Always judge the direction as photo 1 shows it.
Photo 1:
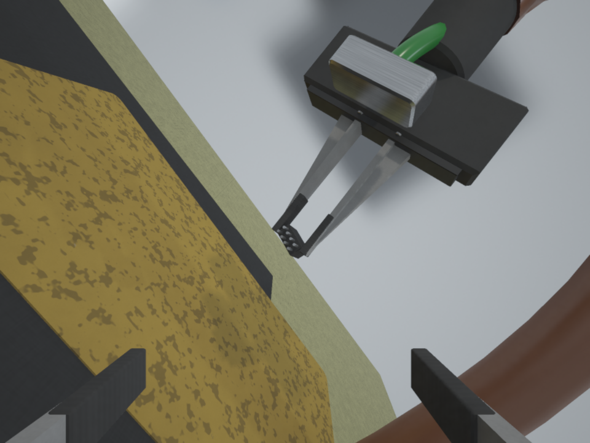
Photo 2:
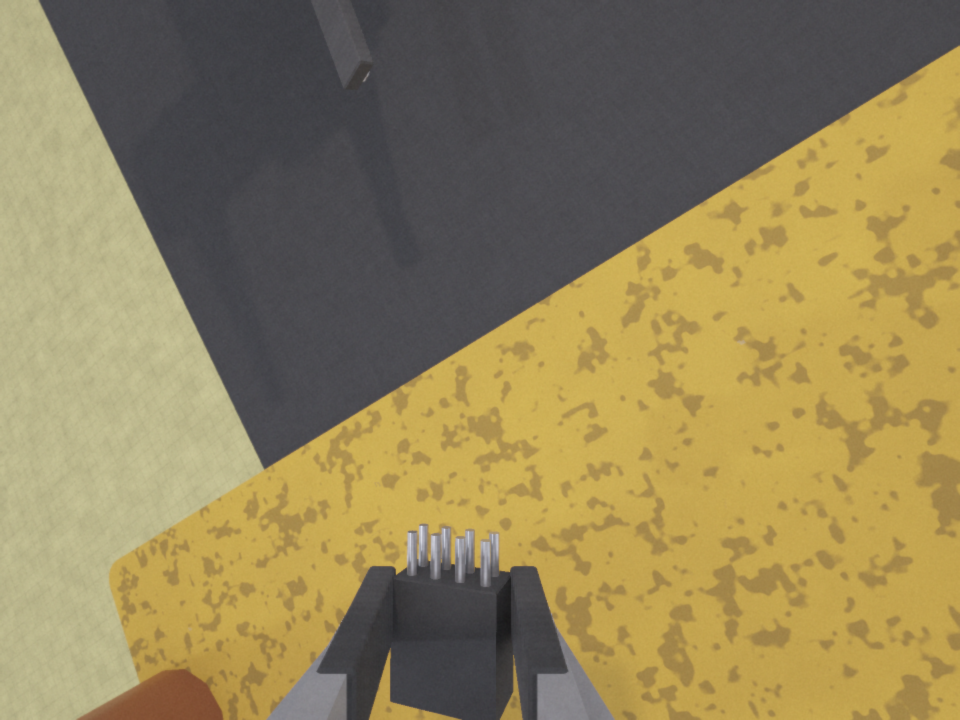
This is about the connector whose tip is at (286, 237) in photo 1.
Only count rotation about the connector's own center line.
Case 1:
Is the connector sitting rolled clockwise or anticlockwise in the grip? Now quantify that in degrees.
Clockwise, 20 degrees

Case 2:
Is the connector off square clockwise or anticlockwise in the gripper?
Clockwise
